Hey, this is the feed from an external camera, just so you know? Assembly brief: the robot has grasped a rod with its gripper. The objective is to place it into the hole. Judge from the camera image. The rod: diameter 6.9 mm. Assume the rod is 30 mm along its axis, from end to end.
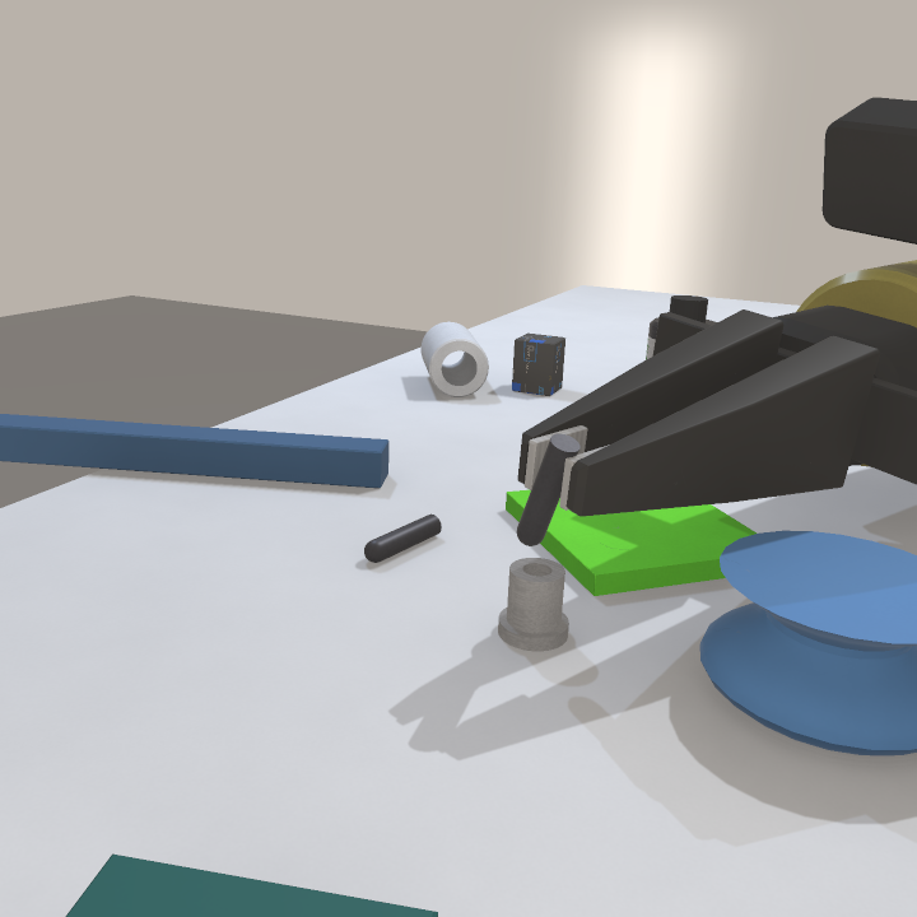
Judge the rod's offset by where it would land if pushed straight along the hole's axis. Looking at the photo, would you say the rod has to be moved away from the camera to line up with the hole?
Yes
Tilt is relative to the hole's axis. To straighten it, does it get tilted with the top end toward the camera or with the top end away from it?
Top away
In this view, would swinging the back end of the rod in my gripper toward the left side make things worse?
No
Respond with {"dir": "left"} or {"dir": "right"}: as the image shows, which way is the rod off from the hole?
{"dir": "left"}
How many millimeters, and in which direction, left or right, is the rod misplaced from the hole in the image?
3.0 mm, left
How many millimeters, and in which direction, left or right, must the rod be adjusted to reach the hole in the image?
3.0 mm, right
